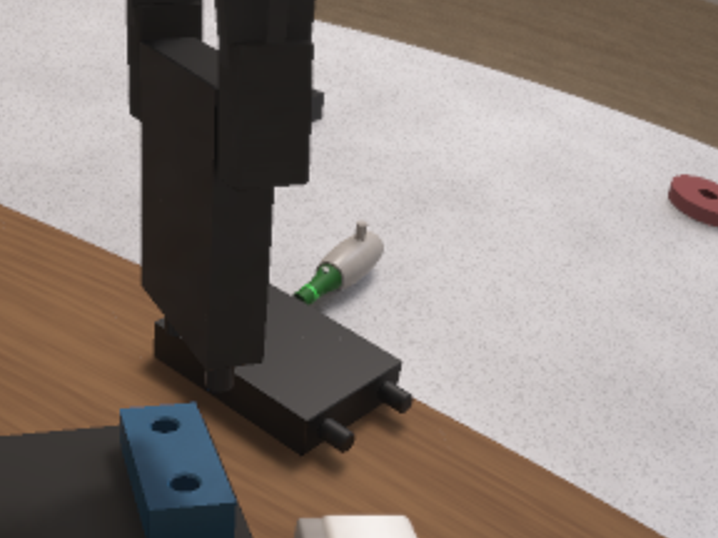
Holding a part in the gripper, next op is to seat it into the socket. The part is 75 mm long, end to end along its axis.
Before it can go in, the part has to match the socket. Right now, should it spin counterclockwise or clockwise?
clockwise
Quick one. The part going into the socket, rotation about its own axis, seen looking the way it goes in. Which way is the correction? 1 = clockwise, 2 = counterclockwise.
1
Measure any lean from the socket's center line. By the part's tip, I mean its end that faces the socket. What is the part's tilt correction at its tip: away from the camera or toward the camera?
The tip needs 2° toward the camera.
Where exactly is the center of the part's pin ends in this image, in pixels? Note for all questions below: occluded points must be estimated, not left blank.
(197, 357)
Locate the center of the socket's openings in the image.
(174, 452)
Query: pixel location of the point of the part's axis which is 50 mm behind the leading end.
(202, 165)
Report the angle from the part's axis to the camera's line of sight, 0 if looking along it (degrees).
61°
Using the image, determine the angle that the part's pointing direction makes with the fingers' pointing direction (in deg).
3°
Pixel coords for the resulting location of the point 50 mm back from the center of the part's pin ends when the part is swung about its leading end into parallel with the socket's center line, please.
(198, 162)
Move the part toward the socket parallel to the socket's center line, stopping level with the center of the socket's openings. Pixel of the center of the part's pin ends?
(195, 451)
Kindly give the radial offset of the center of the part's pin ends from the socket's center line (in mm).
5.6 mm
